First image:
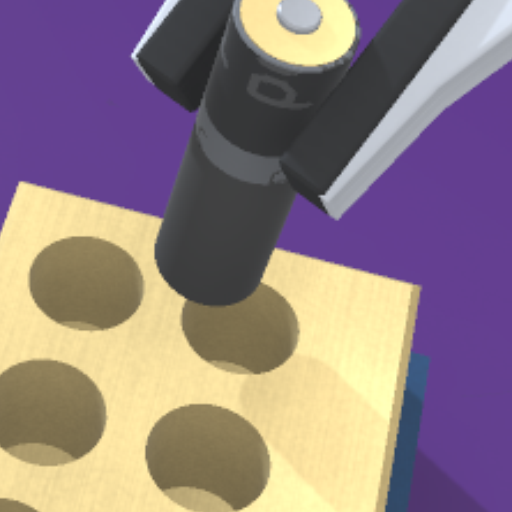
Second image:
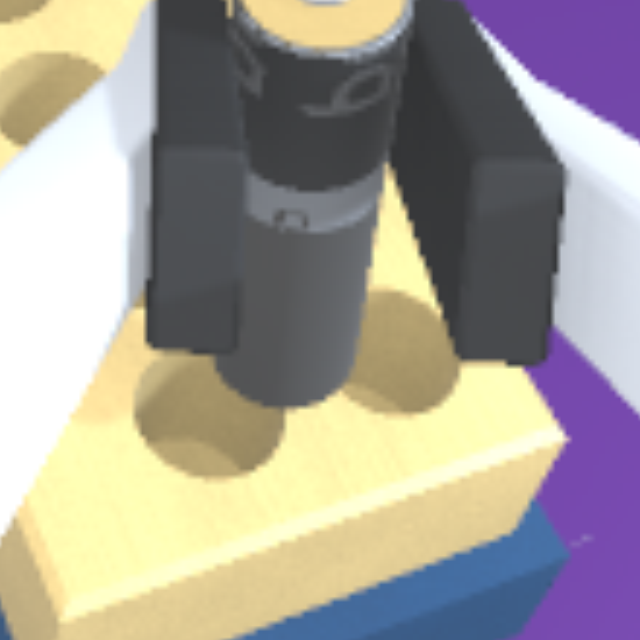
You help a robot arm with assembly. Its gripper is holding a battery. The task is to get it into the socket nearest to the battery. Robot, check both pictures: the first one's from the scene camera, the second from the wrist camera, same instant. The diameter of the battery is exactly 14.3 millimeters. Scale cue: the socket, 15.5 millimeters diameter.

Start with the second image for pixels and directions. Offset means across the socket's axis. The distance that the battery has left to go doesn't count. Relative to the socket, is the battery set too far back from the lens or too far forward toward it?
Too far back from the lens, 2.9 mm.
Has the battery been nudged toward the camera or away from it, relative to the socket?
Away from it
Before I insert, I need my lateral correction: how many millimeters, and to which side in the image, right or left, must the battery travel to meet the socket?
5.0 mm, left
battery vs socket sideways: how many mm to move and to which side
5.0 mm, left
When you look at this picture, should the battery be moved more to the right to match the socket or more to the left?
left
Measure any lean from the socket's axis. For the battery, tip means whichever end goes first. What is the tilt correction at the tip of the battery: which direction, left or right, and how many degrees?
Left, 7°
